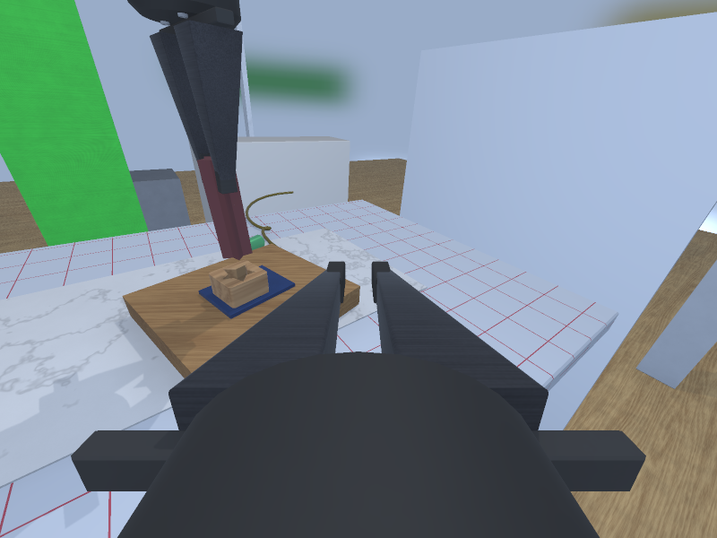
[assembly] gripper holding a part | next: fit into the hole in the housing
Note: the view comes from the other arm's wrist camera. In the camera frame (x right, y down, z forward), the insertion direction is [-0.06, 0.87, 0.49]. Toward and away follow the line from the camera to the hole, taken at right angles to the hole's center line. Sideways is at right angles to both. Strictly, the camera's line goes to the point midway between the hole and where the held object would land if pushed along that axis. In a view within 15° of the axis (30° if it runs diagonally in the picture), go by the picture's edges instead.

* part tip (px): [237, 253]
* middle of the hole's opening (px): [238, 272]
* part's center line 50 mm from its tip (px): [224, 198]
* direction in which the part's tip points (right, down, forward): [-0.01, 0.86, 0.52]
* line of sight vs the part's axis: 64 degrees
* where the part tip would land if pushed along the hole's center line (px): [240, 274]
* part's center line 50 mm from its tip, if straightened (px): [228, 198]
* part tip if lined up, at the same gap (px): [234, 252]
